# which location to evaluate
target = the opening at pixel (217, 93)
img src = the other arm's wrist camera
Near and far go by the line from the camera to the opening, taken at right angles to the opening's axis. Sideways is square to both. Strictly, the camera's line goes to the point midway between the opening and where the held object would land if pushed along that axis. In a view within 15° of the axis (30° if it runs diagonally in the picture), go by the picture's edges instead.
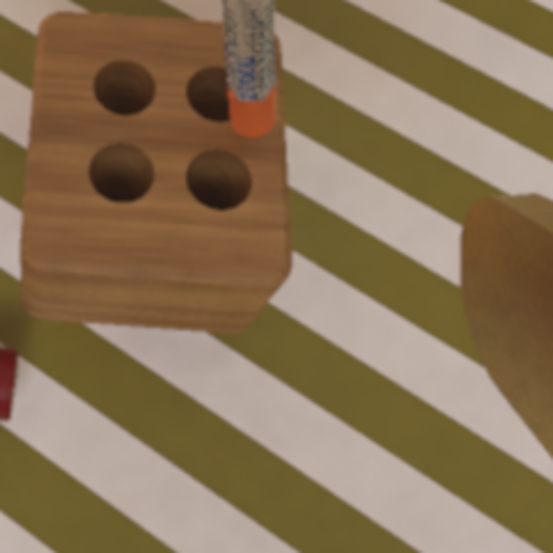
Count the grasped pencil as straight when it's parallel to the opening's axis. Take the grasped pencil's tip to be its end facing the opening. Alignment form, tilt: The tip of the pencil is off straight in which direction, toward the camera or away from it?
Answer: The tip is off straight by 3° toward the camera.
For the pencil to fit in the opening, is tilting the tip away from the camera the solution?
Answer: Yes
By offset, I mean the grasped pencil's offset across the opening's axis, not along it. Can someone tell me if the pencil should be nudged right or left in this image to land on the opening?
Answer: It should be nudged left.
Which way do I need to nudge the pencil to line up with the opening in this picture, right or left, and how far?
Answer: Left, 8.4 mm
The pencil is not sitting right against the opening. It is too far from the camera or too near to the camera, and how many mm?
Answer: Too near to the camera, by 3.4 mm.
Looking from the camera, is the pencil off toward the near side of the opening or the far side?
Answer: Near side
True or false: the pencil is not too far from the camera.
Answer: True
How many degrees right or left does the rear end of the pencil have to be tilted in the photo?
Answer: 15° right.
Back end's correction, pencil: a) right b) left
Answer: a
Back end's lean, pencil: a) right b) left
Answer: b
